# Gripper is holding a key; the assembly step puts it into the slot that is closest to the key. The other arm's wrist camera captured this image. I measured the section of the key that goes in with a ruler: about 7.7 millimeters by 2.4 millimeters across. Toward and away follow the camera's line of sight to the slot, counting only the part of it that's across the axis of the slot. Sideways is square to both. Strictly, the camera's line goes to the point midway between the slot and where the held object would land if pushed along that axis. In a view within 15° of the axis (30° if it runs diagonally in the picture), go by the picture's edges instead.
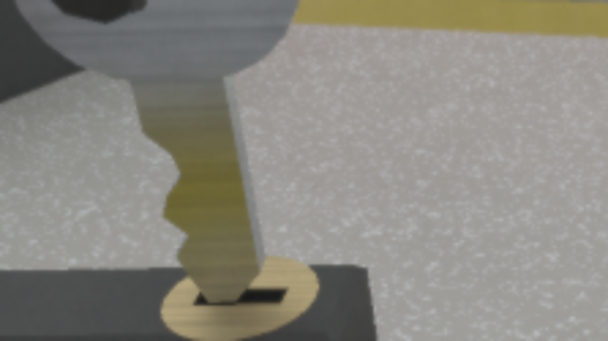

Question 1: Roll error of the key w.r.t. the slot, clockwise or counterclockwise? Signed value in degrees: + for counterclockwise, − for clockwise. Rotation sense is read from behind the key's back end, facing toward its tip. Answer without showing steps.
3
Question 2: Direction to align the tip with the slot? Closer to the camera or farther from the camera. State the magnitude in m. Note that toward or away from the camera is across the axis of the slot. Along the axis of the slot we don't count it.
Closer, 0.0007 m
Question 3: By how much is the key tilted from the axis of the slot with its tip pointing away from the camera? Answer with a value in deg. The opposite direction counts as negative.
4
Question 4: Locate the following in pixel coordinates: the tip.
(224, 293)
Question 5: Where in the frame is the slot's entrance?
(240, 296)
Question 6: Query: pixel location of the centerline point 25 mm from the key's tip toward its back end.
(174, 45)
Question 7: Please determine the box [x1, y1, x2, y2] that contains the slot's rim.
[191, 287, 289, 306]
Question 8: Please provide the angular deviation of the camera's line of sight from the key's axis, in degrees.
55°
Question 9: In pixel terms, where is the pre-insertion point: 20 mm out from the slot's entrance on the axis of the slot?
(201, 94)
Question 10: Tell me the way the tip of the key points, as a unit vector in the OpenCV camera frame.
[0.02, 0.87, 0.49]
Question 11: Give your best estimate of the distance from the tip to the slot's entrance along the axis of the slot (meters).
0.0003 m
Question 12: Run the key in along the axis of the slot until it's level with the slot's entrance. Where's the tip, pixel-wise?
(225, 296)
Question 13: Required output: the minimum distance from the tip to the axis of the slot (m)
0.0015 m
